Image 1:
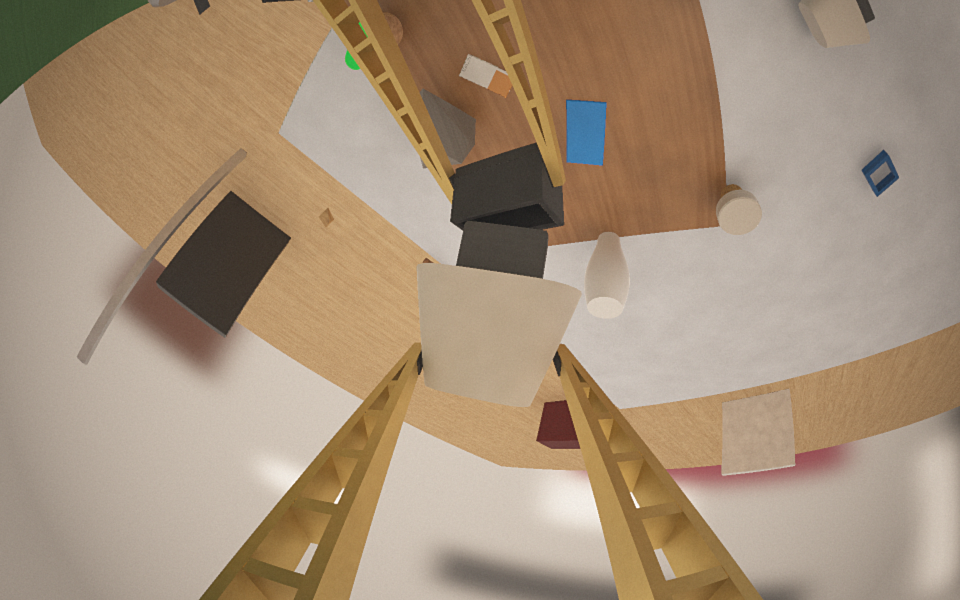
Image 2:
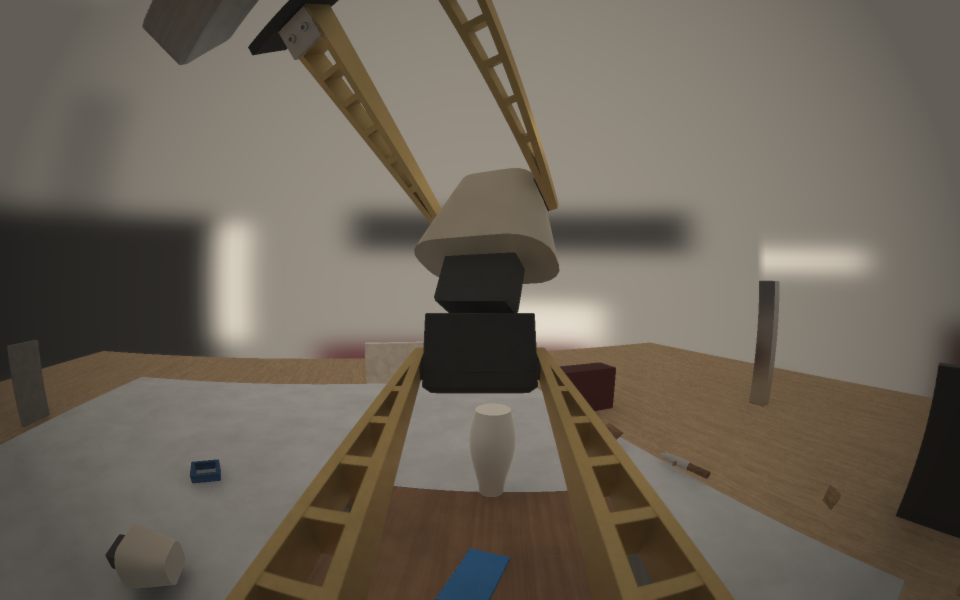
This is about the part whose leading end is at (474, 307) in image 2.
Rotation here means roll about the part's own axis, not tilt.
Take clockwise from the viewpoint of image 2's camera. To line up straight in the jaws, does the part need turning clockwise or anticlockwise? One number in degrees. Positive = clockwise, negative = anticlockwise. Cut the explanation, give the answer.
-8.8
